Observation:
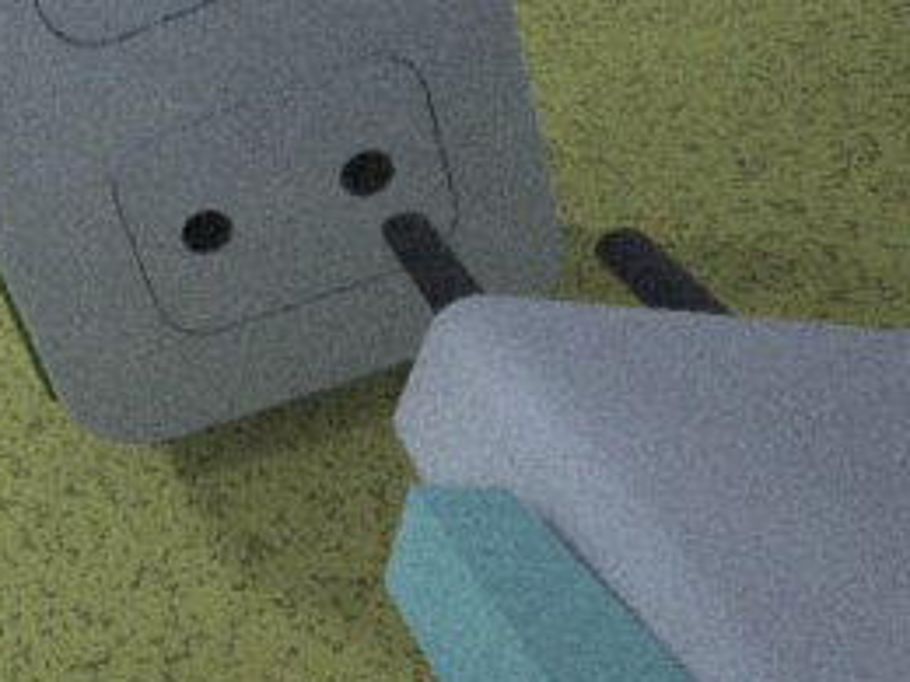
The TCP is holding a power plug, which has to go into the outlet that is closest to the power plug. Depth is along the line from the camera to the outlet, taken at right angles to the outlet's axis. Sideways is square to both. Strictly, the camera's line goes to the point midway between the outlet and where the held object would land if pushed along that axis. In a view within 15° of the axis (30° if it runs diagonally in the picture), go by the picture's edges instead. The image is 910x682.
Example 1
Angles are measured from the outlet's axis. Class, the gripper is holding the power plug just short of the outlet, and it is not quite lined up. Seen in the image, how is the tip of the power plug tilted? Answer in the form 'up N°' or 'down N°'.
up 10.6°
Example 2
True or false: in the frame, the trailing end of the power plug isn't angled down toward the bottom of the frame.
False
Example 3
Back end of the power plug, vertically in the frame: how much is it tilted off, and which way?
10.6°, down
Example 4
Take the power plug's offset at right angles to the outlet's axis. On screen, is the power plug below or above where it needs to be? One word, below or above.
above
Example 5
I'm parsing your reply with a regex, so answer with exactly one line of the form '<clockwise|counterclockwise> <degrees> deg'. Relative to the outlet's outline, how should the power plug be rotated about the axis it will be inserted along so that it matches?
counterclockwise 24.9 deg
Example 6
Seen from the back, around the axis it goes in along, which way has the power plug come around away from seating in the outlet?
Clockwise
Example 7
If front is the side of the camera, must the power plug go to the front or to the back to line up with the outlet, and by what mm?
To the front, 6 mm.
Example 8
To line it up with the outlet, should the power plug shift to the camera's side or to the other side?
the camera's side
